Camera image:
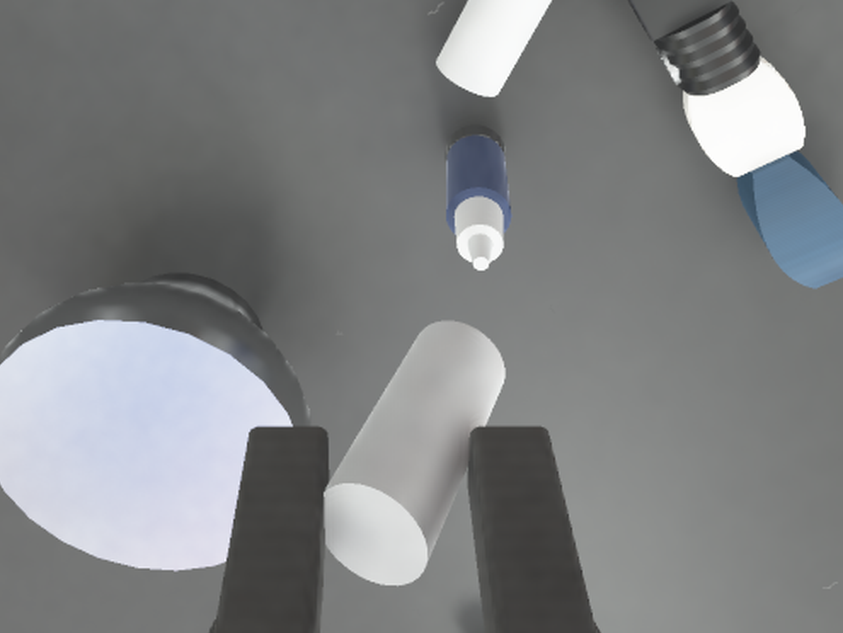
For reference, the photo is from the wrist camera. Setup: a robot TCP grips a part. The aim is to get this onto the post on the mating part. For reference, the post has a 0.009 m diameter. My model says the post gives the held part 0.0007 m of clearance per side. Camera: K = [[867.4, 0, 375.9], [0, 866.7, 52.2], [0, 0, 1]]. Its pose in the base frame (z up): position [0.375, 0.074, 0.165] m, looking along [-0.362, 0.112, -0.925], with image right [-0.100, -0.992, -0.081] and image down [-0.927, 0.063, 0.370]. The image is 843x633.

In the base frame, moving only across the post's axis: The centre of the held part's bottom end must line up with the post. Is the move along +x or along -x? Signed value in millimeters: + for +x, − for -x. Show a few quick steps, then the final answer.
Move right ≈ 3.8 mm, along [-0.04, -1.00, 0.00]
Move to the far side ≈ -0.2 mm, along [-1.00, 0.04, 0.00]
x: 3.8 × -0.04 + -0.2 × -1.0 = 0.0 mm
=> 0.0
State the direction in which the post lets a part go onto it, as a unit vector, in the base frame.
[0.00, 0.00, -1.00]
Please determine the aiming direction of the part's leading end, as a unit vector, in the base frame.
[-0.08, -0.31, -0.95]
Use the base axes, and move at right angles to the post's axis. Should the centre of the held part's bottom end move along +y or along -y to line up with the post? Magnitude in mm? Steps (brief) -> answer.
Move right ≈ 3.8 mm, along [-0.04, -1.00, 0.00]
Move to the far side ≈ -0.2 mm, along [-1.00, 0.04, 0.00]
y: 3.8 × -1.0 + -0.2 × 0.04 = -3.8 mm
=> -y, 3.8 mm
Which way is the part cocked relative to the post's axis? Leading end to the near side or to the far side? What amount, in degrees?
Far side, 4 deg
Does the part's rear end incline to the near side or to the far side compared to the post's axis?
Near side
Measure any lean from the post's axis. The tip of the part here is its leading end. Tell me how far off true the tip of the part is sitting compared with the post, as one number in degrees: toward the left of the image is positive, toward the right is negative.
-18°
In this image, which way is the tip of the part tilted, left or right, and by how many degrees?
Right, 18 degrees
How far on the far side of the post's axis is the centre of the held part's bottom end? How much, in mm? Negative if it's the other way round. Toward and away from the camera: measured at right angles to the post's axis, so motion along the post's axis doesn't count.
0.2
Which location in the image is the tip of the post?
[481, 263]
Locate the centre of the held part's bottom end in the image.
[459, 361]
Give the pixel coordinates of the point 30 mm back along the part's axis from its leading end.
[378, 519]
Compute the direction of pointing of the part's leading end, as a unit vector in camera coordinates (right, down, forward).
[0.39, -0.29, 0.87]
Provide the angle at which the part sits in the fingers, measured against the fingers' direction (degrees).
23 deg
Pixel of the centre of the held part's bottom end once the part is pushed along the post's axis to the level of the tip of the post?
[458, 264]
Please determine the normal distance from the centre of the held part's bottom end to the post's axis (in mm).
3.9 mm
